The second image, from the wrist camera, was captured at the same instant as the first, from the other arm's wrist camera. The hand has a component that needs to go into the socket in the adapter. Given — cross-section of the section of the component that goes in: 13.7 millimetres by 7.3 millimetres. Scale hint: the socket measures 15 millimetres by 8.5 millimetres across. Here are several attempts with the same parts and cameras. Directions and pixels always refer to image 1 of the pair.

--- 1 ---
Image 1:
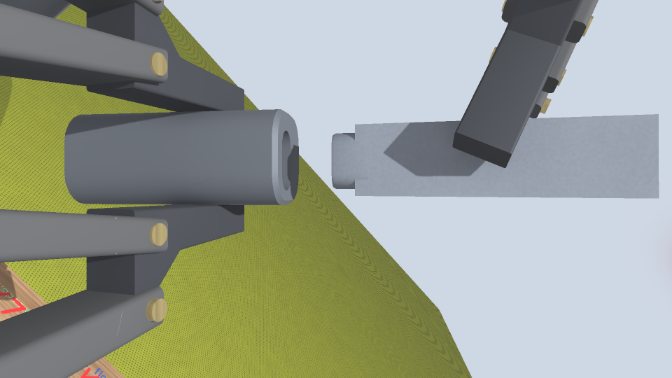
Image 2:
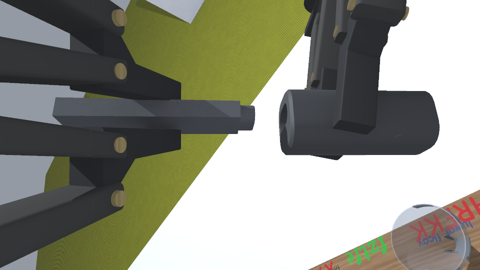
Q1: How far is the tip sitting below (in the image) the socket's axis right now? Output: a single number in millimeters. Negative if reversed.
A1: +0.3

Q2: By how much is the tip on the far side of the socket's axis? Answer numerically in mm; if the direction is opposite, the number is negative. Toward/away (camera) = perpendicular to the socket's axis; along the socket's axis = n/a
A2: +0.3

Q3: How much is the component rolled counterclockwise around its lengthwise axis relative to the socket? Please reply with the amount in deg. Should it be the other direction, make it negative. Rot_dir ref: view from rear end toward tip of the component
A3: 0
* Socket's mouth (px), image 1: (286, 160)
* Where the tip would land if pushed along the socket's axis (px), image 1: (286, 161)
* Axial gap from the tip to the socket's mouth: 11.9 mm

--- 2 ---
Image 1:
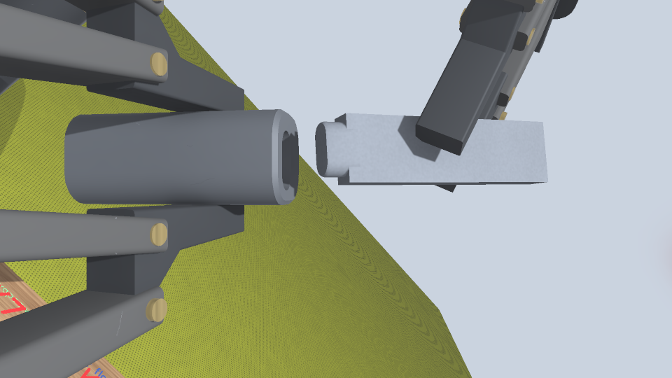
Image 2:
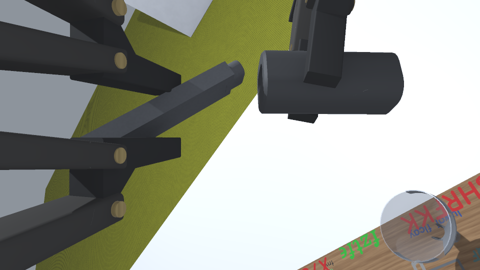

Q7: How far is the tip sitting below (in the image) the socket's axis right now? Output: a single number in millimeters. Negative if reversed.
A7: -2.6

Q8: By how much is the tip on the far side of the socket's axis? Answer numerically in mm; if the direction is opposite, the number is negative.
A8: -1.2

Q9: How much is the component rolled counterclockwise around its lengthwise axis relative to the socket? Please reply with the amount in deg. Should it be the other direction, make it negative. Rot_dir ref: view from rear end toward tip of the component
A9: -5
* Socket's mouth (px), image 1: (286, 160)
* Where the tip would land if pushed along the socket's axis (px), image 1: (285, 149)
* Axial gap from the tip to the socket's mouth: 9.0 mm

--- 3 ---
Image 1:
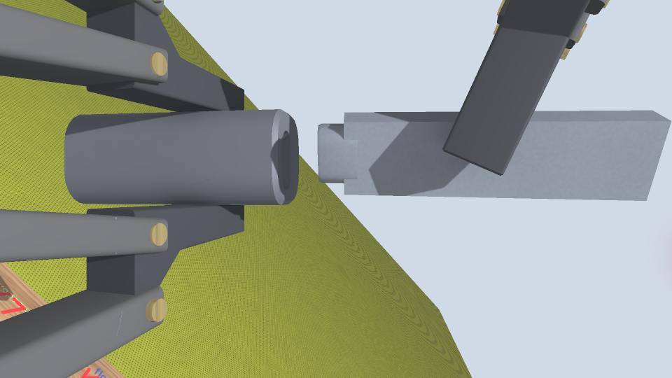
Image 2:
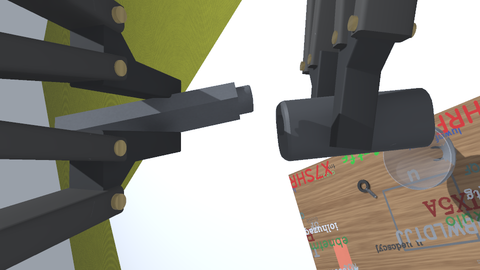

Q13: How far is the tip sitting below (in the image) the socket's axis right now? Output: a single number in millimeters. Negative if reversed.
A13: -1.5

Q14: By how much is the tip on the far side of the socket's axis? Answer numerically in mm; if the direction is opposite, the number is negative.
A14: -11.3

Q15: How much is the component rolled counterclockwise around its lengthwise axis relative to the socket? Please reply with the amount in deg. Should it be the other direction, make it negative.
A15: +27
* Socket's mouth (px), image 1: (286, 160)
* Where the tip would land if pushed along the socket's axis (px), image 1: (273, 154)
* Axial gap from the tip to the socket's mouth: 10.5 mm
